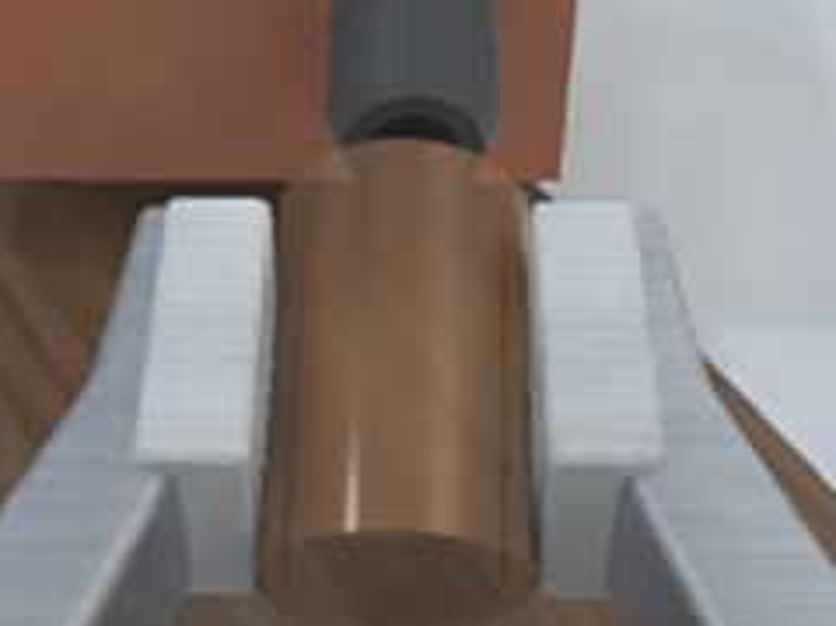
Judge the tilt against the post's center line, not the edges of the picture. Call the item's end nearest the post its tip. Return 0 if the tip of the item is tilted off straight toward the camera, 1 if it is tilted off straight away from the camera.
0
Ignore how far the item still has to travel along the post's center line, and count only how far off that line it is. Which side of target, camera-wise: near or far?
Near.
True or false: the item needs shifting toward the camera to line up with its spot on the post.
False
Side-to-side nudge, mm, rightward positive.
0.8 mm
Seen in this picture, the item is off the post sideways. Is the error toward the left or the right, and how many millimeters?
Toward the left, 0.8 mm
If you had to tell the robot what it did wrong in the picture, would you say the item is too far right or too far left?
I'd say it's too far left.
